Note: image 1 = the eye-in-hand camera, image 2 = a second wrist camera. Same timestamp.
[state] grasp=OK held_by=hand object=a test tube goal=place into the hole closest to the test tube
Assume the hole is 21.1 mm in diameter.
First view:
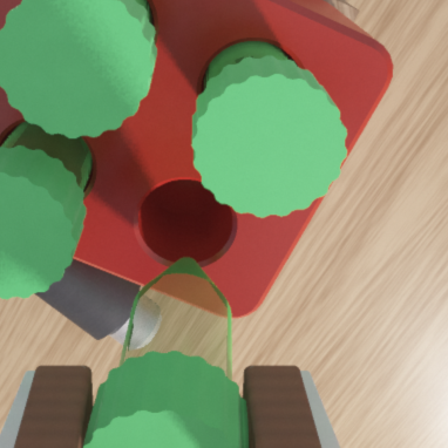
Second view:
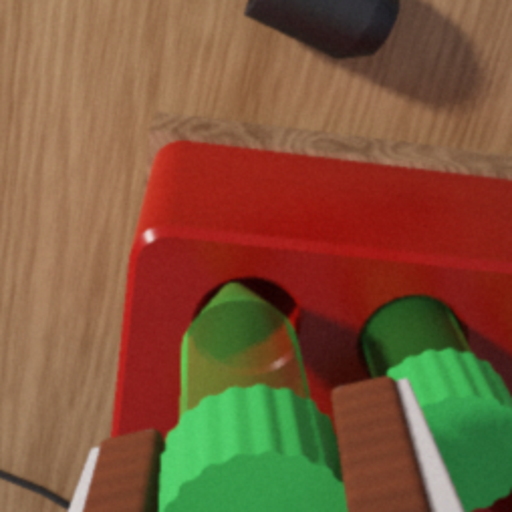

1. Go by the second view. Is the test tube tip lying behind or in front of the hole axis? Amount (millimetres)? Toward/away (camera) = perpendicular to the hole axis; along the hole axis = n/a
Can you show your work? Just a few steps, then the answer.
The second view: tip at (233, 294), hole at (249, 327)
The first view: tip at (186, 266), hole at (185, 224)
Let g be the gap along the axis, d the offset away from the second view's camera, and s the offset to the right in the second view
s ≈ -2.7 mm
In the second view it looks -6.2 mm out along the axis: 0.57 g + 0.82 d + 0.01 s = -6.2
In the first view it looks 9.2 mm out along the axis: 0.49 g - 0.85 d - 0.2 s = 9.2
Solving: g = 2.1 mm, d = -9.0 mm
Final answer: in front, 9.0 mm
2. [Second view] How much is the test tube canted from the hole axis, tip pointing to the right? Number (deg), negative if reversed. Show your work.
Tip at (233, 294)
30 mm back along its center line: (245, 400)
If it were straight, that would be at (236, 402)
The difference has a component of 9.4 px to the right
At about 6.59 px/mm, that's 9.4 / 6.59 = 1.4 mm
Its rear end leans asin(1.4 / 30) = 3° that way, so its tip points to the left
Final answer: -3
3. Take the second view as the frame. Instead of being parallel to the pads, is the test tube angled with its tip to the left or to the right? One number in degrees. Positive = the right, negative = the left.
-5
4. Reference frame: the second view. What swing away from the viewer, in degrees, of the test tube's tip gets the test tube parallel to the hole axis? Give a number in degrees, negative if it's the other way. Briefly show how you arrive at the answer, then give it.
Tip at (233, 294)
30 mm back along its center line: (245, 400)
If it were straight, that would be at (236, 402)
The difference has a component of 1.8 px toward the viewer
At about 5.41 px/mm, that's 1.8 / 5.41 = 0.3 mm
Its rear end leans asin(0.3 / 30) = 1° that way, so its tip points away from the viewer
Final answer: -1
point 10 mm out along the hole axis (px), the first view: (184, 248)
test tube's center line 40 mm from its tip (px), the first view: (171, 404)
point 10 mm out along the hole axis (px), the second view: (250, 359)
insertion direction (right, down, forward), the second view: [-0.04, -0.31, 0.95]
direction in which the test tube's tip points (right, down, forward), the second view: [-0.09, -0.30, 0.95]
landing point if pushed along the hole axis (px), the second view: (233, 288)
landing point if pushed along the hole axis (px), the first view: (186, 261)
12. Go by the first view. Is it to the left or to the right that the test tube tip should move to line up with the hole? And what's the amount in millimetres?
left, 0.6 mm
